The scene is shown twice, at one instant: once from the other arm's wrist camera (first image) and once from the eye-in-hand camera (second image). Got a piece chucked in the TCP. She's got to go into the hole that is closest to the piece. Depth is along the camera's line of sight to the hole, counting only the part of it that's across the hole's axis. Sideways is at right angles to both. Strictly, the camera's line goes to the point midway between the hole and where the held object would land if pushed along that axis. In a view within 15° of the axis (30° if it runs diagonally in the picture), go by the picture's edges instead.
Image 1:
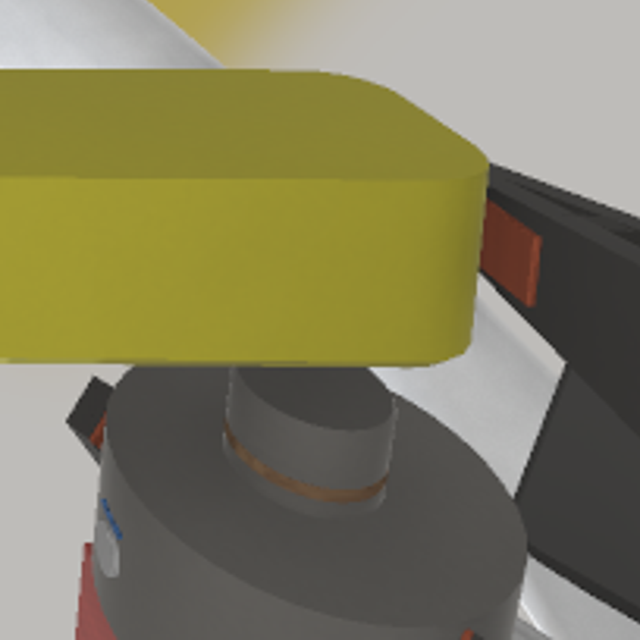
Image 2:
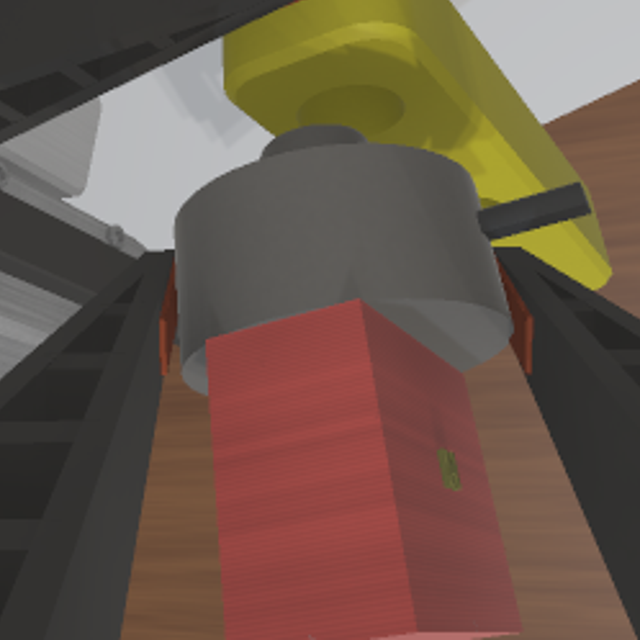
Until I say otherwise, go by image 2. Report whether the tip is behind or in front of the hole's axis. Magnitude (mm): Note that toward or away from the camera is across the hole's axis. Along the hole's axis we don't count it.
In front, 3 mm

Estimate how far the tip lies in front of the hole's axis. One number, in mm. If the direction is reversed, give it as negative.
3
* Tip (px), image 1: [312, 380]
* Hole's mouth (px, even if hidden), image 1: [250, 296]
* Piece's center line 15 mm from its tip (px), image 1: [291, 532]
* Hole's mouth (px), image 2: [350, 113]
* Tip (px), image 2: [314, 150]
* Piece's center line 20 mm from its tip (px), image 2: [343, 331]
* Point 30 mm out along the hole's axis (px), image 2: [383, 380]
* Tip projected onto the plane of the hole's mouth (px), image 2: [310, 106]
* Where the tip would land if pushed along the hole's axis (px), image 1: [317, 317]
